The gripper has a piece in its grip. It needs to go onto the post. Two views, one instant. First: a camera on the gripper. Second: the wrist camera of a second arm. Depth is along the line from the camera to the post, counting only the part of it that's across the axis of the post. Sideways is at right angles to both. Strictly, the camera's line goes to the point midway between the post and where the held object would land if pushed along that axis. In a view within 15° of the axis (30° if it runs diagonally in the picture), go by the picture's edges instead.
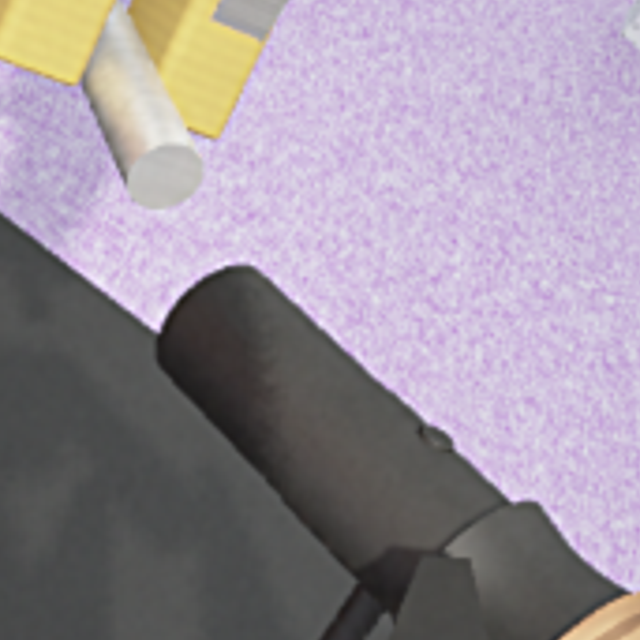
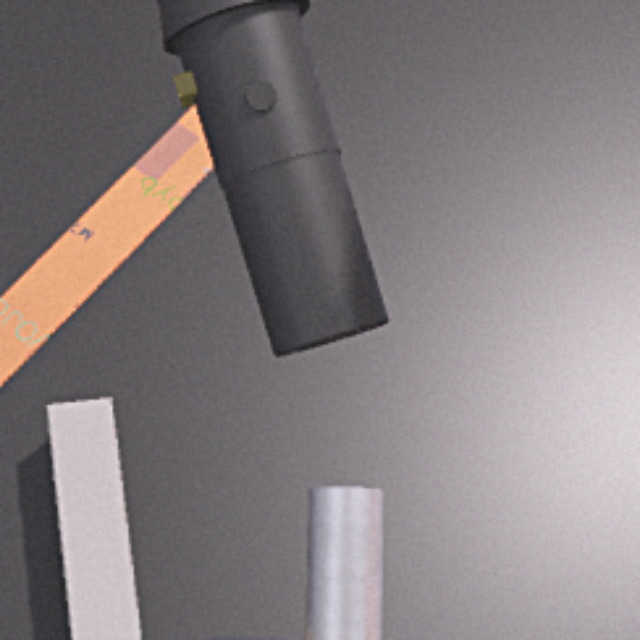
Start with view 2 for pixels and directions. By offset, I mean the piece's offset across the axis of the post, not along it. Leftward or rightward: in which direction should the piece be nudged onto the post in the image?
Rightward
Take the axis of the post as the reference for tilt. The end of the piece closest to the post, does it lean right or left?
It leans right.
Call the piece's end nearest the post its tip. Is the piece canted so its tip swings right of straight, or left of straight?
Right
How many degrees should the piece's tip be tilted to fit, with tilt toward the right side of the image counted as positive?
-18.2°
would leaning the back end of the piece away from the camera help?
yes
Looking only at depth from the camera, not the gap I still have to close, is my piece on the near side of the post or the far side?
It's on the far side.
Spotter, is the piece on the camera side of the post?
No
